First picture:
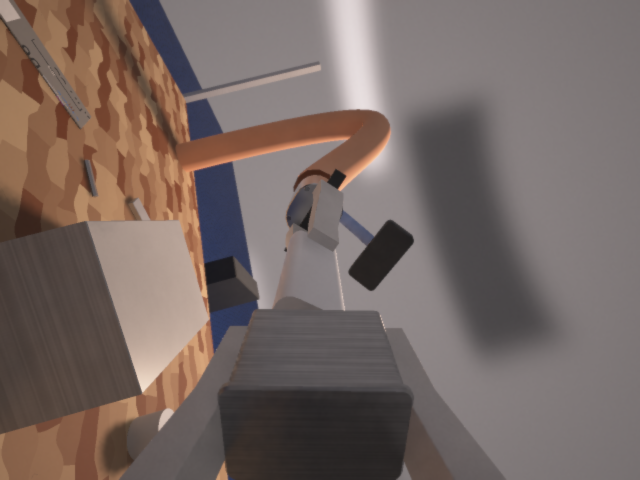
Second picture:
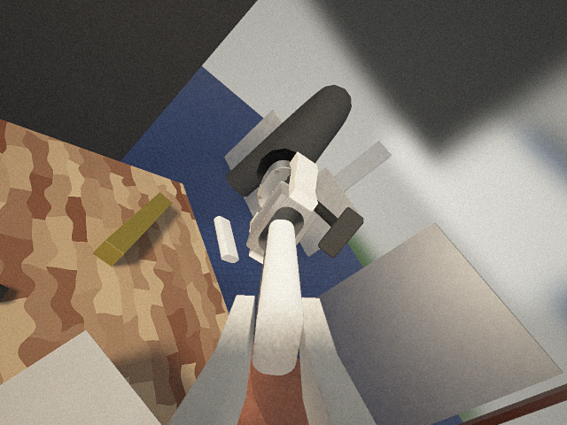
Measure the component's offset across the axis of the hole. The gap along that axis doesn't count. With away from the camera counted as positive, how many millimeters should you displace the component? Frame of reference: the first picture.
1.2 mm
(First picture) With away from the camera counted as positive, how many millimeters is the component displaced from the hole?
-1.2 mm
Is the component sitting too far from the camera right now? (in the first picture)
No
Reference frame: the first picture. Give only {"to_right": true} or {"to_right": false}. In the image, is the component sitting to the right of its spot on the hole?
{"to_right": false}
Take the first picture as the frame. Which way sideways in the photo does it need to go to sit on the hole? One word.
right
